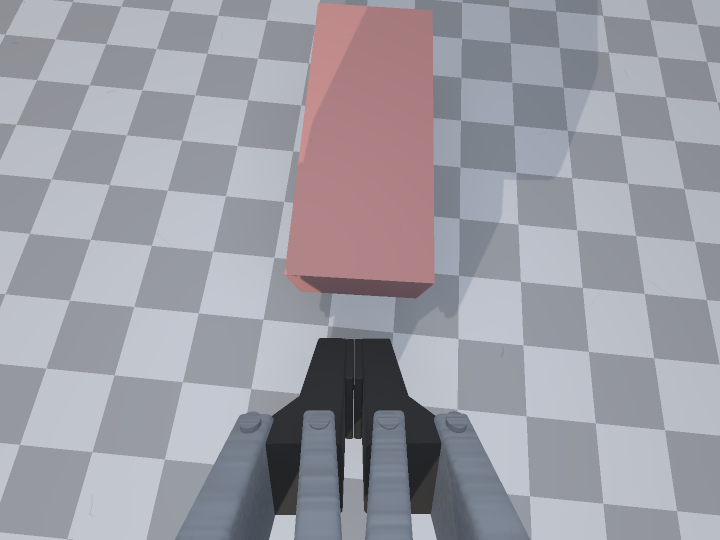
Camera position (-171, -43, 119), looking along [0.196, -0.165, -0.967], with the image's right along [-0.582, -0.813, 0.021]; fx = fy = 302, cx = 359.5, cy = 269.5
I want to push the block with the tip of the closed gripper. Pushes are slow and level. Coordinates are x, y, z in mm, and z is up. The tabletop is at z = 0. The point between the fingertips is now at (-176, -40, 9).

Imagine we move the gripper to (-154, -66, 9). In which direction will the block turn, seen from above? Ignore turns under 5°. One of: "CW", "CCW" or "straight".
straight
